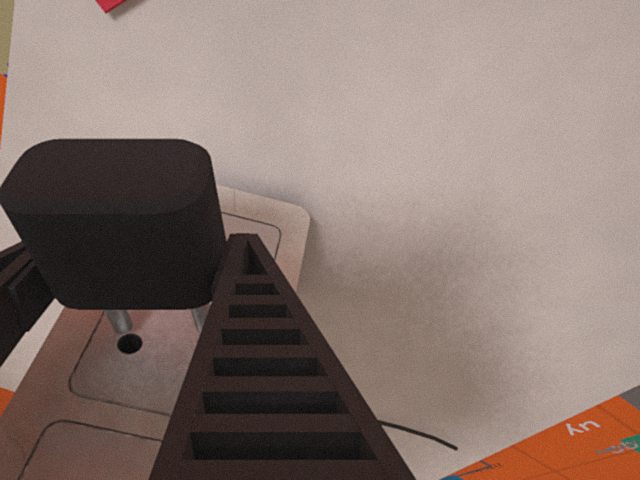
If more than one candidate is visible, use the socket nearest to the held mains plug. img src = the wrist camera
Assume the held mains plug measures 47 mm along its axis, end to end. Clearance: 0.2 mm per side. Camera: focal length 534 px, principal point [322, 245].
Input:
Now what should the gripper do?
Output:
Tilt the held mains plug's back end 13 degrees to the right and 2 degrees toward the viewer, pivoting on its tip. Turn it 7 degrees clockwise, as seen from its back end. Shift the held mains plug 1.5 mm to the right and 3.9 mm toward the viewer. Then push it straight in.

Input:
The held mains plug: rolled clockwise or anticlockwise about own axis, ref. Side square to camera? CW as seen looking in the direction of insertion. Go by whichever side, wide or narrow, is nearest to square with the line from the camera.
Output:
Clockwise
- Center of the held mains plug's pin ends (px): [165, 327]
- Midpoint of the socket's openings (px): [170, 353]
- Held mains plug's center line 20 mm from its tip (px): [144, 271]
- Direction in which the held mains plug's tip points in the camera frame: [0.00, 0.69, 0.72]
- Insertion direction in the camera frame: [-0.23, 0.67, 0.71]
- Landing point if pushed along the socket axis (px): [164, 338]
